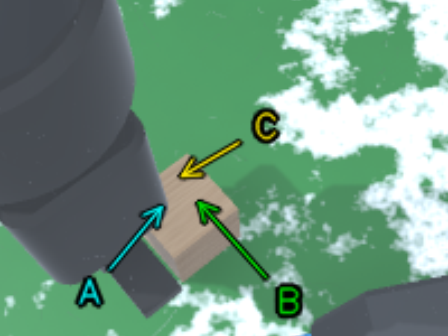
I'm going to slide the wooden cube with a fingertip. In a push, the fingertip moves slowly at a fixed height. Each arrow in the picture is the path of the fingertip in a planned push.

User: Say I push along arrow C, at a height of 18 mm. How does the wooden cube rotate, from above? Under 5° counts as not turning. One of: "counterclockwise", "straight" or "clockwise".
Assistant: counterclockwise
